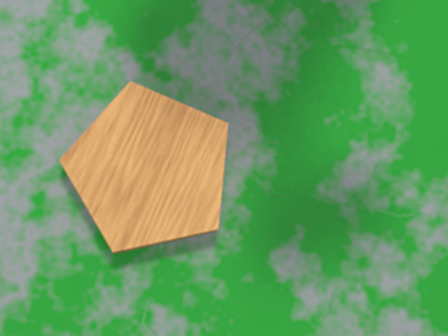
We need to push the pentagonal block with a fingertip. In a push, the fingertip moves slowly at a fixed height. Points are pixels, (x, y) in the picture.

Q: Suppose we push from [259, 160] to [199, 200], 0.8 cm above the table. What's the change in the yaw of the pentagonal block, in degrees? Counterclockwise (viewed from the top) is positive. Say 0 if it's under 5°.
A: -18
